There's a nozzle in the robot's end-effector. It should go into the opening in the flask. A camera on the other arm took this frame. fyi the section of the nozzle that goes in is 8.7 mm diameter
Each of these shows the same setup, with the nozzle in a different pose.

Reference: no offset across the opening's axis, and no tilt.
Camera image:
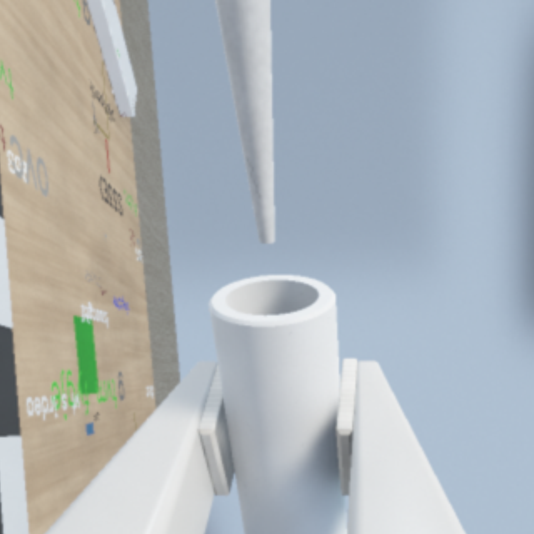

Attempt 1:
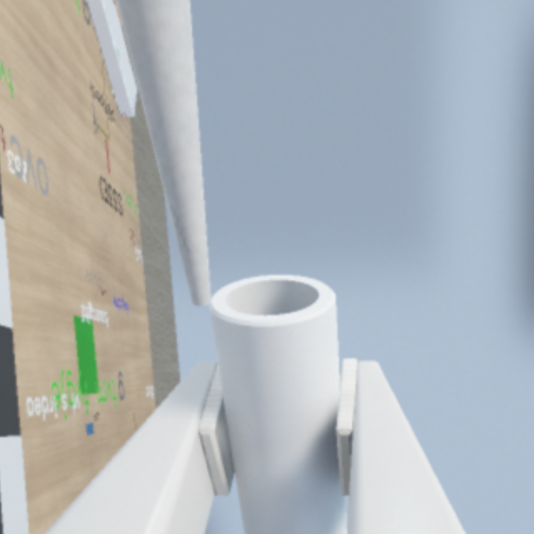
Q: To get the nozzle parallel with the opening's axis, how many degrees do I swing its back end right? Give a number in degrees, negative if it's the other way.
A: 0
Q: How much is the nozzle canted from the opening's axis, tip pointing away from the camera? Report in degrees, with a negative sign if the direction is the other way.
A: 0
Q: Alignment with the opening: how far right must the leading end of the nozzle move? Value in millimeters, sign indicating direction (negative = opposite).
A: +7.3
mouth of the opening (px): (272, 296)
